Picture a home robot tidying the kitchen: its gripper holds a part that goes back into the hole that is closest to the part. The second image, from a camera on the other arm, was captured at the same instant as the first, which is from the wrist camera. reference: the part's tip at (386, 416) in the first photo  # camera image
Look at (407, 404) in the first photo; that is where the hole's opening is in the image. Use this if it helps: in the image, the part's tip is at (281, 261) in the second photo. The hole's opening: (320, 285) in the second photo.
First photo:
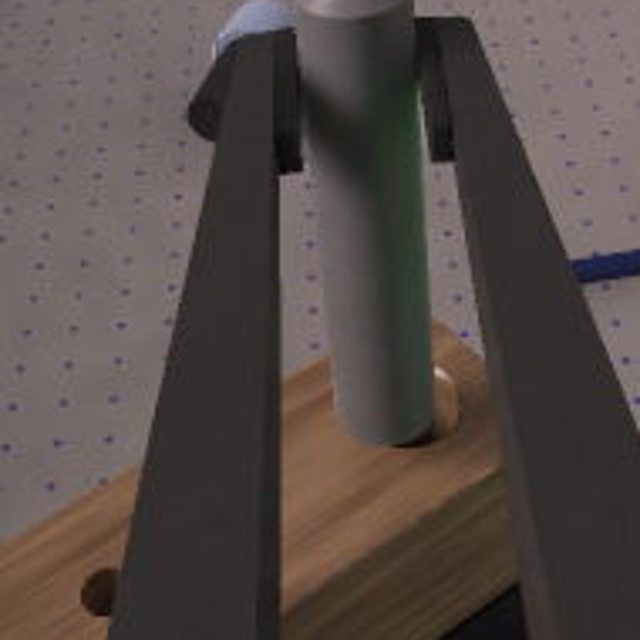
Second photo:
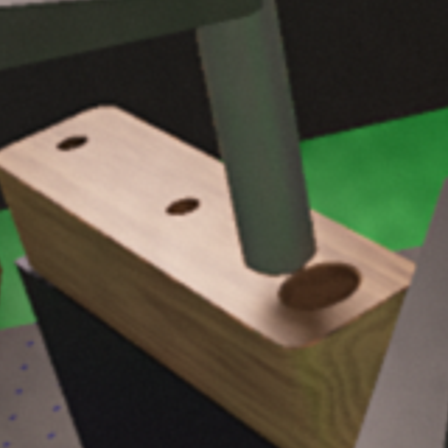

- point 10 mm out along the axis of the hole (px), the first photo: (403, 350)
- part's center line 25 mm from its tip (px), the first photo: (373, 263)
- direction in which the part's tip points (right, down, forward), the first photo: [0.10, 0.86, 0.51]
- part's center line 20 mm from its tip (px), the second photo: (262, 159)
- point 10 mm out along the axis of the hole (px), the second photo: (308, 236)
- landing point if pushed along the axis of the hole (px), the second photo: (287, 282)
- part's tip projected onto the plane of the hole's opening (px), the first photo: (388, 439)
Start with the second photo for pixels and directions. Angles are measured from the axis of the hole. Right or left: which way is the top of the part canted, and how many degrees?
Right, 3 degrees
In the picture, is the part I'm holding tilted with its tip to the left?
Yes
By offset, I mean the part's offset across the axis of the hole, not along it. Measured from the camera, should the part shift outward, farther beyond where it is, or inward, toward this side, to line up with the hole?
Inward
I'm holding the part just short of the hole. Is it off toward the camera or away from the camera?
It's off away from the camera.
